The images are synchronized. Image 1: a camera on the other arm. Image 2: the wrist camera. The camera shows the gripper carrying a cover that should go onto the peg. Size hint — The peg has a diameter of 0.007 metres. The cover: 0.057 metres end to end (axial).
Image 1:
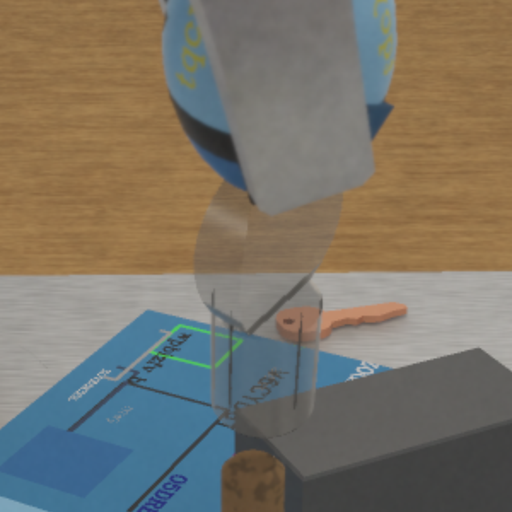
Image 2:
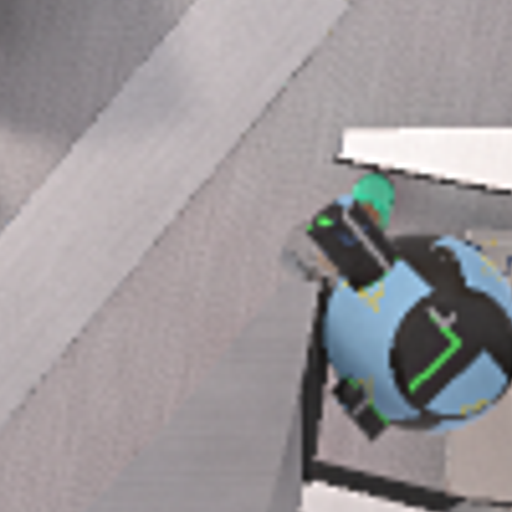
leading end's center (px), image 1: (262, 400)
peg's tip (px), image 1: (253, 462)
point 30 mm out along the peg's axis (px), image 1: (256, 208)
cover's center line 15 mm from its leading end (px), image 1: (266, 301)
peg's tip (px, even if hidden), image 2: (343, 264)
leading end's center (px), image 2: (321, 258)
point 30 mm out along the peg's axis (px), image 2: (329, 295)
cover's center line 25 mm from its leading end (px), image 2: (370, 293)
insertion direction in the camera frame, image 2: [-0.03, 0.05, 1.00]
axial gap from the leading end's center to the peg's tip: 6.2 mm
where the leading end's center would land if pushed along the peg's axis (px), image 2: (324, 253)
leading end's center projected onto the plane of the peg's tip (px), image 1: (261, 448)

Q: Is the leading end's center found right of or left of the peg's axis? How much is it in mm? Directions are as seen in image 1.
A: 0.9 mm right

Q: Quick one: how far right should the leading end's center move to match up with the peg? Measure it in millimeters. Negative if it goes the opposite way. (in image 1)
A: -0.9

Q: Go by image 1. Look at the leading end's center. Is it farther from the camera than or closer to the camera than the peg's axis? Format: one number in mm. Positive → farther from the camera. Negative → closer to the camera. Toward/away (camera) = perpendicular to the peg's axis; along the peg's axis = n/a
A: 2.9

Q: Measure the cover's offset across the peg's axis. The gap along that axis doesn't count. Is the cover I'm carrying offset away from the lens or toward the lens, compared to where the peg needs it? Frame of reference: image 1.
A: It's offset away from the lens.

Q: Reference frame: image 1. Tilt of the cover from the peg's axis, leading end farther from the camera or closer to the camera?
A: farther

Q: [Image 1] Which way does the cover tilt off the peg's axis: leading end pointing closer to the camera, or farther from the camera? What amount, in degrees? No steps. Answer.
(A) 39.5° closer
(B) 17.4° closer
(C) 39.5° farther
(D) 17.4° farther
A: D

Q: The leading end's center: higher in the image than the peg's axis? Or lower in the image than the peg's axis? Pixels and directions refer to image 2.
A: higher

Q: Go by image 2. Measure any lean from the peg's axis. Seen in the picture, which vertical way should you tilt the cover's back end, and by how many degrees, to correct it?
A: Up, 3.1°
